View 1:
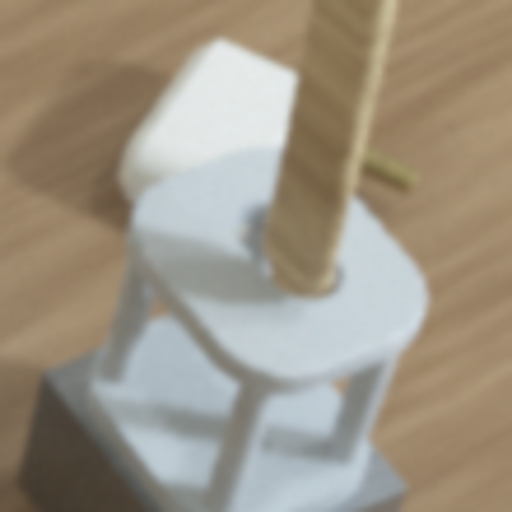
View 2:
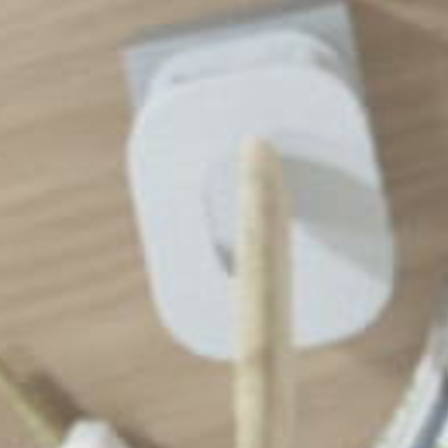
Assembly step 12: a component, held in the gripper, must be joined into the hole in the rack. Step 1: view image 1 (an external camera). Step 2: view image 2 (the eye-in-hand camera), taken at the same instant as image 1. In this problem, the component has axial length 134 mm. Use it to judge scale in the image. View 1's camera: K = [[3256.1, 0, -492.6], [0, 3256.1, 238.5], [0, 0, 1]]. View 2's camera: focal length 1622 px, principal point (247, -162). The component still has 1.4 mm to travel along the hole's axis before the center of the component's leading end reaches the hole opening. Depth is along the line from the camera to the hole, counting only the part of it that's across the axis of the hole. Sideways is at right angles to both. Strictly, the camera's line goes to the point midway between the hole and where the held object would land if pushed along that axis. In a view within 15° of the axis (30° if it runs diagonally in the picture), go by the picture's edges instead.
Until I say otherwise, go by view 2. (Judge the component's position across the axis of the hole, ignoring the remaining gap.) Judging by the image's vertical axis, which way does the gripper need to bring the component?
Down

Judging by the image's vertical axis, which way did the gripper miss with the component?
Up

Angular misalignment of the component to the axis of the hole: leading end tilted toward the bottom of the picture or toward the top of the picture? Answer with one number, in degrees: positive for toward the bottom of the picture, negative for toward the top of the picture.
-8.0

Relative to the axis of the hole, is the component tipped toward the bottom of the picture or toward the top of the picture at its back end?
Down

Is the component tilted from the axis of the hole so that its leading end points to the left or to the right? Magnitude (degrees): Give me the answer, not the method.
Right, 0.9 degrees

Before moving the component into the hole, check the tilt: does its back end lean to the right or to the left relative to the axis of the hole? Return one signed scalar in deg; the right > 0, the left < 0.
-0.9
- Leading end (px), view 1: (292, 282)
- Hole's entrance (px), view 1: (288, 250)
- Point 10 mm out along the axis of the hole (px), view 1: (303, 202)
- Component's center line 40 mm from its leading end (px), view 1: (343, 49)
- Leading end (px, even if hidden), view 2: (266, 171)
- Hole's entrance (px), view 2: (247, 217)
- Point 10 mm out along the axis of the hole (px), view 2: (247, 235)
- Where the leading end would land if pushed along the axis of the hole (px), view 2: (266, 169)
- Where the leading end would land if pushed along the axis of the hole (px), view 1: (290, 288)

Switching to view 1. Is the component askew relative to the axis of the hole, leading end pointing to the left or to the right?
Right

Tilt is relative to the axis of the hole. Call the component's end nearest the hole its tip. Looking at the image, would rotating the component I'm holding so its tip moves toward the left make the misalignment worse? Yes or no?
No
